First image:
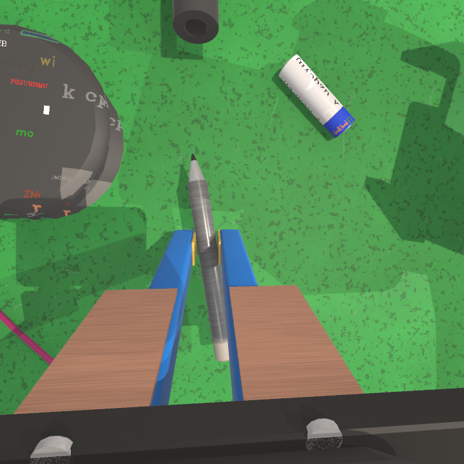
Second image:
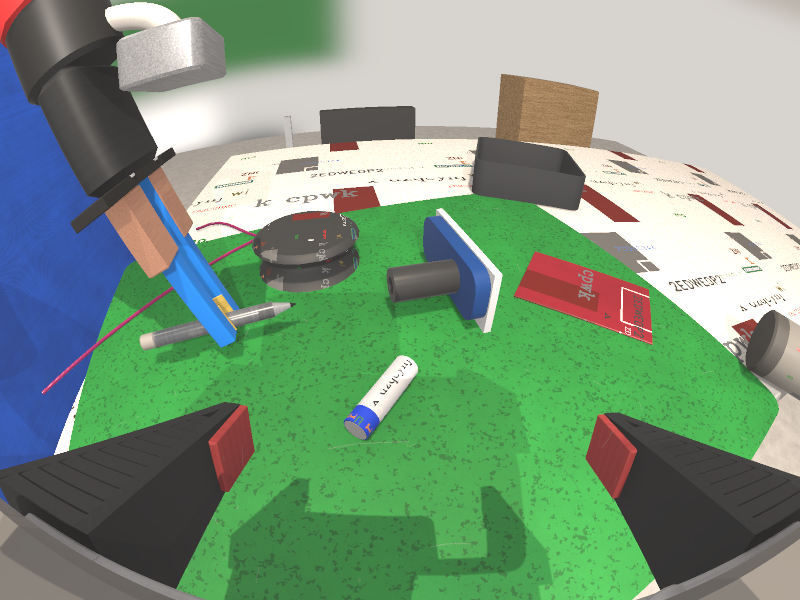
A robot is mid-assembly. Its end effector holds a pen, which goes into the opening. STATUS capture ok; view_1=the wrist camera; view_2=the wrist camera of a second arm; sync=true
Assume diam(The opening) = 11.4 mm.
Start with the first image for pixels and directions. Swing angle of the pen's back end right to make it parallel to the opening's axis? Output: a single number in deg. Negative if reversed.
-8
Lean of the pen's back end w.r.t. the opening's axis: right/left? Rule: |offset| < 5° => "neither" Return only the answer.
right
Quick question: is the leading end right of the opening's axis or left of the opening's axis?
left
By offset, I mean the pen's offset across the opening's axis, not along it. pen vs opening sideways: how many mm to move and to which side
2.4 mm, right
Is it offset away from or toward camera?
Away
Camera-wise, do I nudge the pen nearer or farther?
nearer
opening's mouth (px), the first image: (196, 28)
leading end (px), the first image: (192, 153)
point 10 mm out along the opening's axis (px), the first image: (196, 48)
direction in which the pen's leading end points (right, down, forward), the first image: [-0.16, -0.99, 0.00]
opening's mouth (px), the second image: (390, 285)
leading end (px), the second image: (295, 303)
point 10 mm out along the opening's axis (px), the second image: (375, 287)
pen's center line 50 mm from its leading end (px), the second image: (219, 322)
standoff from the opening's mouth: 60.7 mm
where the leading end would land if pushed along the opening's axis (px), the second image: (389, 288)
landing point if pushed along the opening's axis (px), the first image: (191, 34)
